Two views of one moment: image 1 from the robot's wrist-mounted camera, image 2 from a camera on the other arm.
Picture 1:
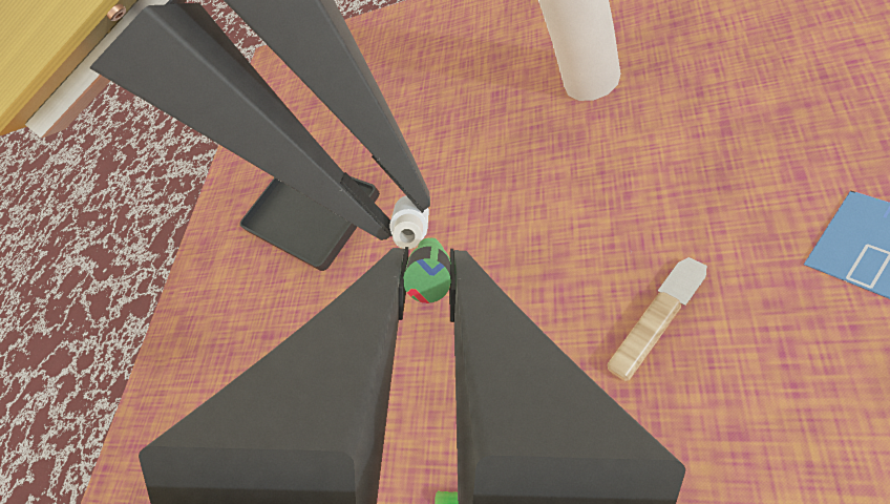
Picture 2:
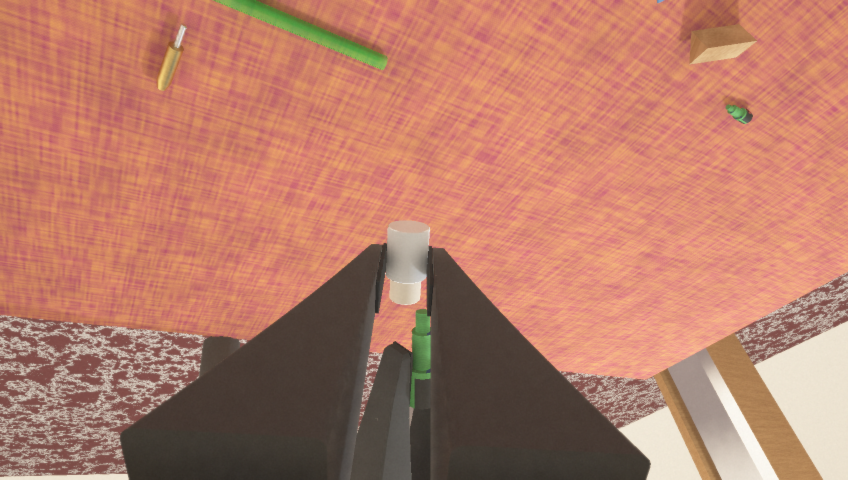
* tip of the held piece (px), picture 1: (432, 244)
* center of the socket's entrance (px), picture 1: (407, 236)
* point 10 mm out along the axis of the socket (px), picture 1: (405, 248)
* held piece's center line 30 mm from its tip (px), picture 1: (427, 278)
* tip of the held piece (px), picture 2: (422, 311)
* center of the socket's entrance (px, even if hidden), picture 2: (404, 298)
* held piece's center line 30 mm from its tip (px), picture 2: (421, 393)
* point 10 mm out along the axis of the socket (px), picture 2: (403, 326)
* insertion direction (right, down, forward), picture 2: [0.07, -0.95, -0.32]
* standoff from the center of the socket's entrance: 7 mm
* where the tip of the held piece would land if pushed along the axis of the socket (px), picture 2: (424, 292)
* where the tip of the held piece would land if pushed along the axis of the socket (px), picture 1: (432, 236)

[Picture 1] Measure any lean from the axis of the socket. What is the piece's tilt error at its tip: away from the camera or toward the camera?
The tip is off by 6° away from the camera.

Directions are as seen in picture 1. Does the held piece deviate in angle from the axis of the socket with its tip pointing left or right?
right

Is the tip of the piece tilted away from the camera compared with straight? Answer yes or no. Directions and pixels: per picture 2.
yes

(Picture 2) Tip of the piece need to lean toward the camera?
Yes

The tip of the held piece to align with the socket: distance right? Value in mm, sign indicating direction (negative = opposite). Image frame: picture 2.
-6
